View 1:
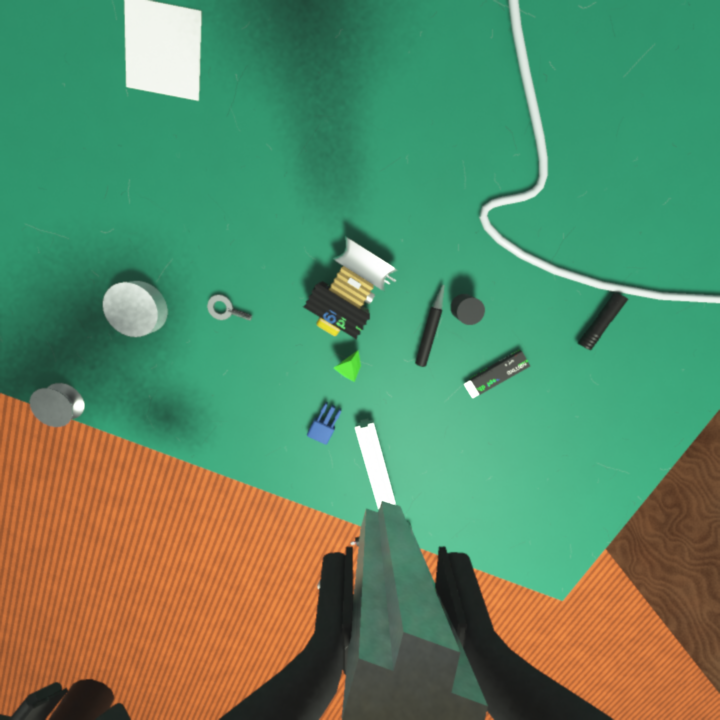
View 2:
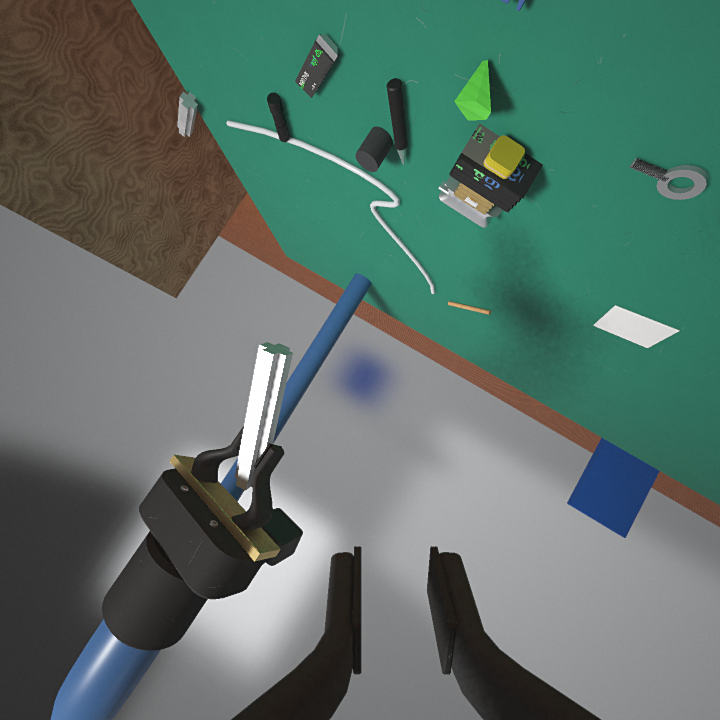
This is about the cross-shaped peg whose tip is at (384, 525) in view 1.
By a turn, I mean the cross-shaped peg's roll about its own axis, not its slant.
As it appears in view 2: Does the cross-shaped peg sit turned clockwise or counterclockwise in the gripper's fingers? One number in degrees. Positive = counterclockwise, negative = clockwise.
17.2
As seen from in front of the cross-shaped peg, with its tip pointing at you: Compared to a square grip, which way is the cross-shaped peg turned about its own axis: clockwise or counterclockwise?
counterclockwise
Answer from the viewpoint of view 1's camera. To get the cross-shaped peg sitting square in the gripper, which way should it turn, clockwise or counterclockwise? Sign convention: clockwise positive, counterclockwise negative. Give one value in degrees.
-17.2
